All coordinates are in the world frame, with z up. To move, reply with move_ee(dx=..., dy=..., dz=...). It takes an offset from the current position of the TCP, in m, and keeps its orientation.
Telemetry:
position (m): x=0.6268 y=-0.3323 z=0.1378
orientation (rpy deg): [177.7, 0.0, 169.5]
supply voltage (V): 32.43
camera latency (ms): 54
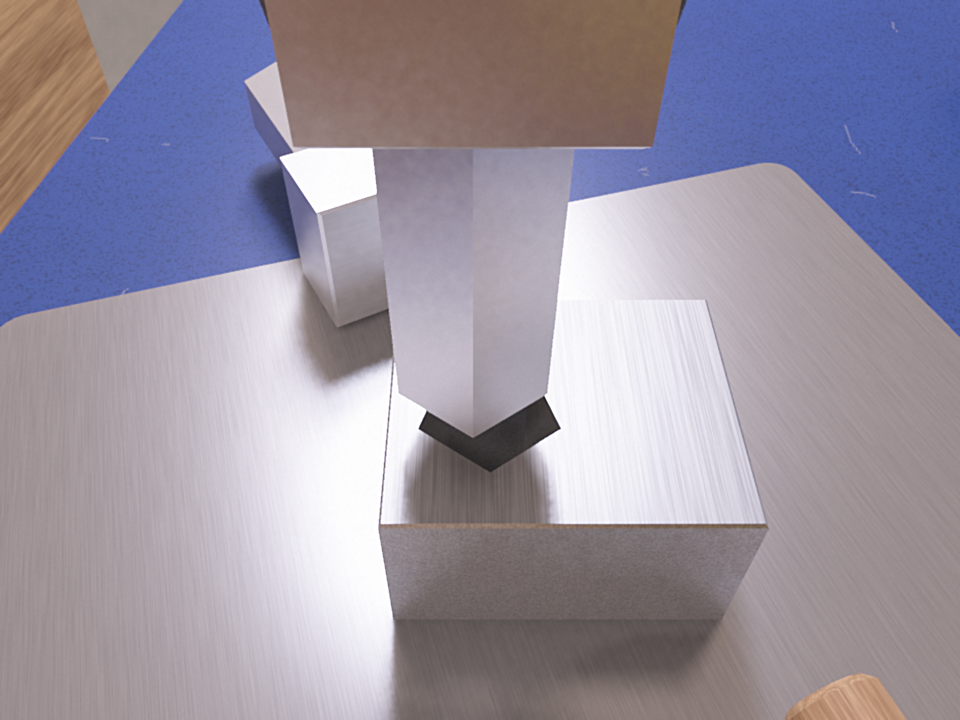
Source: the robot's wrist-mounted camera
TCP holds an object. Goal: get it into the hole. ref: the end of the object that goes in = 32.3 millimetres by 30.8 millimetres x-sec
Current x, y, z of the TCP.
x=0.6268 y=-0.3323 z=0.1378

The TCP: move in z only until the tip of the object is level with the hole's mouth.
move_ee(dx=0.0000, dy=0.0000, dz=-0.0127)
